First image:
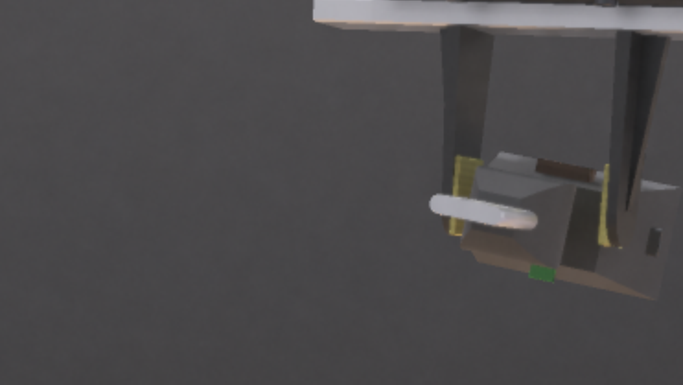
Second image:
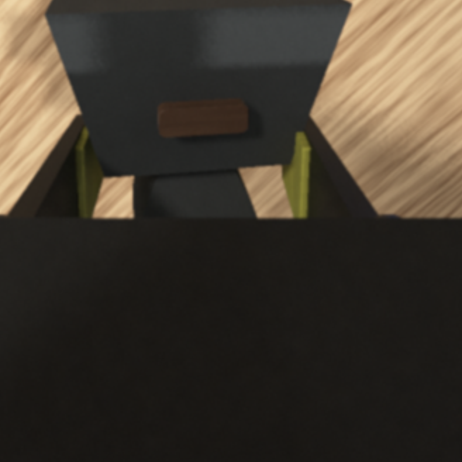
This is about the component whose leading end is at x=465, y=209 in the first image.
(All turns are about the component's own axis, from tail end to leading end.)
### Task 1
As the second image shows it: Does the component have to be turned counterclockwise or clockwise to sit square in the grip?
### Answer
Clockwise
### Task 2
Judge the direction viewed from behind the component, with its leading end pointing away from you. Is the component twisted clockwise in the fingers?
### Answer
No
